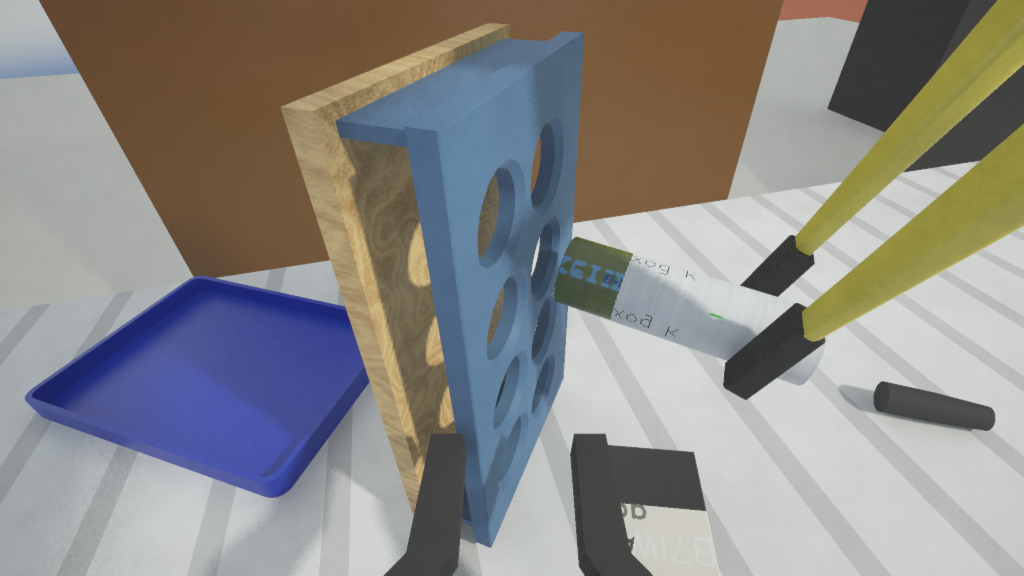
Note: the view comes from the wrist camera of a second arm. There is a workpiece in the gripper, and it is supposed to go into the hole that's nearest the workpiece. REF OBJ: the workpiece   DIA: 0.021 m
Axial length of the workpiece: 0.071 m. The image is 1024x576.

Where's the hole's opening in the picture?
x=546, y=259

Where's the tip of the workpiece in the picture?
x=565, y=268

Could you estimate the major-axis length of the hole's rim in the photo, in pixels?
73 px

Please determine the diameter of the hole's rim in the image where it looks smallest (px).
19 px

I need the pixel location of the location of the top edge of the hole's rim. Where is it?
x=554, y=222

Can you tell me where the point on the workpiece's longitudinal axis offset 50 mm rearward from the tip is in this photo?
x=734, y=323

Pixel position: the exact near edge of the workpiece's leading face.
x=558, y=267

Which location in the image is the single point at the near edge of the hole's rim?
x=536, y=256

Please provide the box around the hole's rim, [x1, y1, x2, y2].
[533, 222, 558, 294]

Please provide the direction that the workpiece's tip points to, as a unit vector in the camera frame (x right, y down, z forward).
[-0.91, -0.31, 0.27]

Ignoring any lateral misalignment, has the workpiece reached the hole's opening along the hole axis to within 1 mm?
no

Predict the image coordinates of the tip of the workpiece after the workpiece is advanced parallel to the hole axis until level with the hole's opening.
x=546, y=264

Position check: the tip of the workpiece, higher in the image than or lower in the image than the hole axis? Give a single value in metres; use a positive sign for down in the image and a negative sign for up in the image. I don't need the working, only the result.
0.0018

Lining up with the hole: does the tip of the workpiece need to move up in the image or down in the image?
up

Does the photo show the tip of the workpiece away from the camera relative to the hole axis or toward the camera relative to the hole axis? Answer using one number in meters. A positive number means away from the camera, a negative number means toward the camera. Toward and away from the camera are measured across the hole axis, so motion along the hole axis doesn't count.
0.0015
